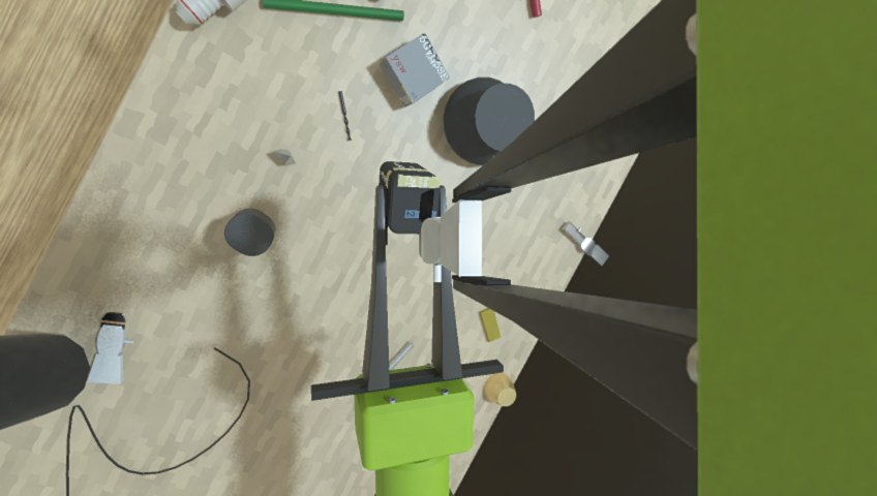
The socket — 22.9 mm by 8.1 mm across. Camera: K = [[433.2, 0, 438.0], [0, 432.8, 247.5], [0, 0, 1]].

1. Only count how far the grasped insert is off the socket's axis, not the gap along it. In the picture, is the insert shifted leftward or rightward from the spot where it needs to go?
It's shifted leftward.
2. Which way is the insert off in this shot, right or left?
It's off to the left.
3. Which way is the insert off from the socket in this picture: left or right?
left
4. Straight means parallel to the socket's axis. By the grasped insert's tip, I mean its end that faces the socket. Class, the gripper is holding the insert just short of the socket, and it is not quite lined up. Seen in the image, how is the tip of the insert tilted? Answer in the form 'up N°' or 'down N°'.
down 20°
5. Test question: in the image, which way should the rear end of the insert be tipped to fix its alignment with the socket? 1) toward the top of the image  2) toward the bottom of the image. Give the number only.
2
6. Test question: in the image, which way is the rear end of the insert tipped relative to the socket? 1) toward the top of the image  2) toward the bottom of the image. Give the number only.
1
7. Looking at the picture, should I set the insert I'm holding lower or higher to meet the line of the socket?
higher
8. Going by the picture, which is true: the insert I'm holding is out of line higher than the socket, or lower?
lower
